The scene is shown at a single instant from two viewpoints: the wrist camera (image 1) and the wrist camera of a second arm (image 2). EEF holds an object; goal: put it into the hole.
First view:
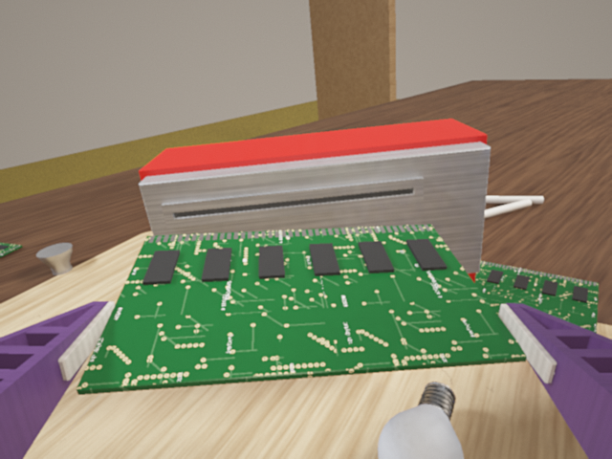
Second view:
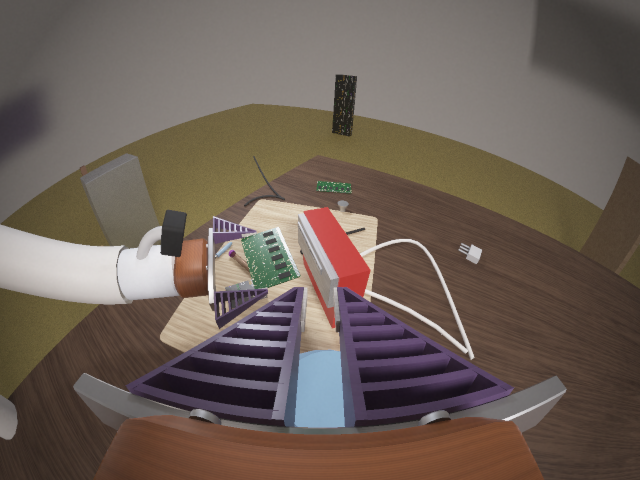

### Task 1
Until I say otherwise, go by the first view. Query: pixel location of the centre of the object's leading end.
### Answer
(293, 231)

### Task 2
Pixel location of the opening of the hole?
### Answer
(293, 203)

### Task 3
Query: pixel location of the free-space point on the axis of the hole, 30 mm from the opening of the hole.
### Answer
(293, 240)

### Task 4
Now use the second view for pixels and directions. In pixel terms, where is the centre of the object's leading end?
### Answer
(288, 249)

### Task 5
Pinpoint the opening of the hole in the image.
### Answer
(307, 245)

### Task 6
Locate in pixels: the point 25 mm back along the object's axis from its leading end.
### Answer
(269, 255)

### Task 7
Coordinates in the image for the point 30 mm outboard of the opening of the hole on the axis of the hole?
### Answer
(284, 250)

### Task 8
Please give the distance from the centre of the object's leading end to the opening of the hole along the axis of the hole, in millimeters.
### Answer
24

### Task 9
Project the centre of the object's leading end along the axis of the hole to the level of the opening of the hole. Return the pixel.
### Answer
(307, 245)

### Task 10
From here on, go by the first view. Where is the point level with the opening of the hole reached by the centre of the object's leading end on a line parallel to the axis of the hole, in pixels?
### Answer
(293, 203)

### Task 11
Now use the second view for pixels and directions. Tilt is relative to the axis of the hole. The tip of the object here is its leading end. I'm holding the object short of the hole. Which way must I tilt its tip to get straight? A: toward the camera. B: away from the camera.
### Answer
B

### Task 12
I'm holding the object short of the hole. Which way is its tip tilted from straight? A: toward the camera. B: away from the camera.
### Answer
A

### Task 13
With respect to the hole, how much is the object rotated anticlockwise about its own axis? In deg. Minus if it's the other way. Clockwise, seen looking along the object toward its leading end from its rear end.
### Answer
-6

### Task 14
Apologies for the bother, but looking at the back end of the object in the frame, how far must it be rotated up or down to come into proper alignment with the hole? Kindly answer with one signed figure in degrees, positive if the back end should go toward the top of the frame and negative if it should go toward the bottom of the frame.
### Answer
+7°

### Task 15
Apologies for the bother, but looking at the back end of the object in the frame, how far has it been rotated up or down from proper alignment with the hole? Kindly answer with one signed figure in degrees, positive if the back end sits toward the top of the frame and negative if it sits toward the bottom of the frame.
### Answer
-7°
